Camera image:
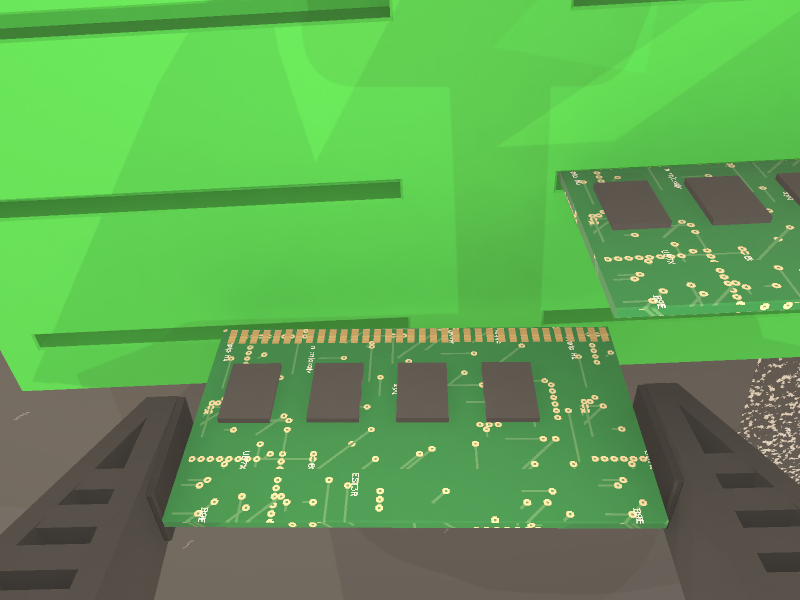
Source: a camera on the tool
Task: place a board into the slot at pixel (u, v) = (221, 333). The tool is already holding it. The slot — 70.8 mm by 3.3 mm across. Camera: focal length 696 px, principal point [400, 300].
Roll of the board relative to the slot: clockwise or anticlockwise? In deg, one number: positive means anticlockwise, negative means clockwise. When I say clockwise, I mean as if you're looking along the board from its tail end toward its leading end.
-1
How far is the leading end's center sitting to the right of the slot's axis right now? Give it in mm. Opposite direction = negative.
+35
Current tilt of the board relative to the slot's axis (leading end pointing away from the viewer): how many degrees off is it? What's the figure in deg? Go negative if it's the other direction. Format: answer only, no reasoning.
-2
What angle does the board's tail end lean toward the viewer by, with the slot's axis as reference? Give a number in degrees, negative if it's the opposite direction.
-2
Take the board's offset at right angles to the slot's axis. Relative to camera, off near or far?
Near
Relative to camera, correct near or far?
Far
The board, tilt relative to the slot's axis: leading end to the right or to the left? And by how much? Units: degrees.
1 deg right
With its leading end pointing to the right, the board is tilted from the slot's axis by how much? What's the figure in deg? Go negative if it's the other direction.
+1
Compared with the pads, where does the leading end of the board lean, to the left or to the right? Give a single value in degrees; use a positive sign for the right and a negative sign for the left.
+2
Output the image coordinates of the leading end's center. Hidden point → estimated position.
[414, 330]
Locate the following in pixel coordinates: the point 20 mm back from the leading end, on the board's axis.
[413, 414]
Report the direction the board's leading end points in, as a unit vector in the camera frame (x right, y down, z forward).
[0.02, -0.63, 0.77]
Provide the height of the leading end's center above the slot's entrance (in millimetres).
4
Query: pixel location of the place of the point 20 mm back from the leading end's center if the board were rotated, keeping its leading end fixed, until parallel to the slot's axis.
[417, 412]
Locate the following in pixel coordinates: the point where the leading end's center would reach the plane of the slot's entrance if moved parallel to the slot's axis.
[413, 316]
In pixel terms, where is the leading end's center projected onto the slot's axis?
[217, 347]
